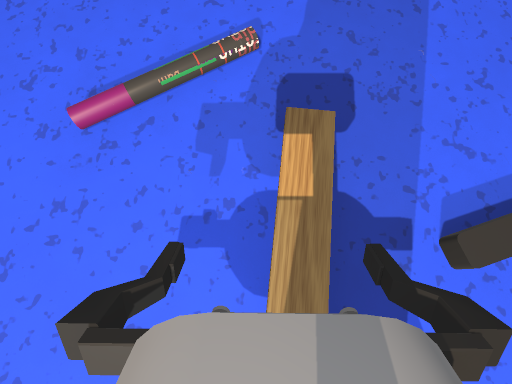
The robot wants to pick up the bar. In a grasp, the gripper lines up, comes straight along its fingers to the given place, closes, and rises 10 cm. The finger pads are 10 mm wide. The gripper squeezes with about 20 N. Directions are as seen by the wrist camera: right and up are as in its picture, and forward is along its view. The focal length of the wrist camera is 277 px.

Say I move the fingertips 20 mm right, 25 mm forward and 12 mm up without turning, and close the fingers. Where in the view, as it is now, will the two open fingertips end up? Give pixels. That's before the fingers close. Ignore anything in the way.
(231, 220) and (382, 221)

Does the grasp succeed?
No

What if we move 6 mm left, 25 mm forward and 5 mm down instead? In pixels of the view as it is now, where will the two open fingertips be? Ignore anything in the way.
(185, 249) and (335, 250)

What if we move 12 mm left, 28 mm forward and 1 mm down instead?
(176, 241) and (324, 243)

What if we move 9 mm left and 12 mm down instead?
(165, 276) and (344, 278)

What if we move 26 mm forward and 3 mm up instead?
(196, 235) and (346, 236)

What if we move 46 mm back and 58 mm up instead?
(146, 96) and (422, 96)

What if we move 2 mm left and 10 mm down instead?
(180, 271) and (359, 273)
